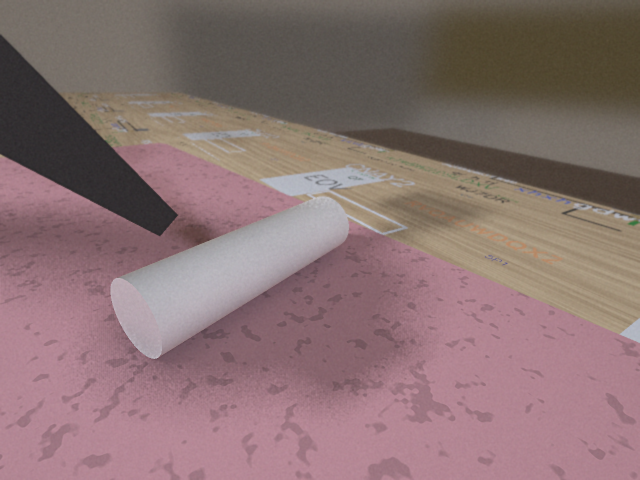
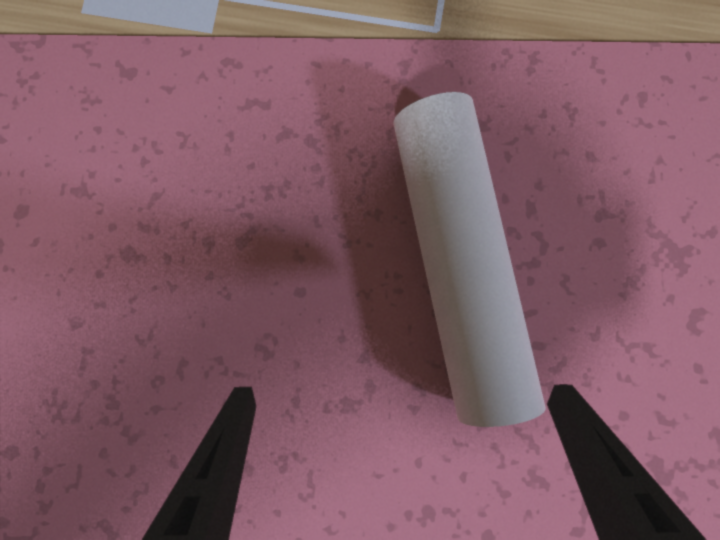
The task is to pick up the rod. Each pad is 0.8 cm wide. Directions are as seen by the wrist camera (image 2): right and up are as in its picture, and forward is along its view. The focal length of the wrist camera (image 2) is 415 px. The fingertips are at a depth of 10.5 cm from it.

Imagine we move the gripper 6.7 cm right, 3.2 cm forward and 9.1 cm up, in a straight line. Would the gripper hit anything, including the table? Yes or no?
Yes

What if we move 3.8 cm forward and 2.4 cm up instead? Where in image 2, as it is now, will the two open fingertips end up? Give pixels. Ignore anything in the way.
(282, 293) and (500, 291)

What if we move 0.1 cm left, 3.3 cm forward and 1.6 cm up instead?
(277, 317) and (502, 315)

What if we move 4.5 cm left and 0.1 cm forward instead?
(79, 395) and (372, 393)
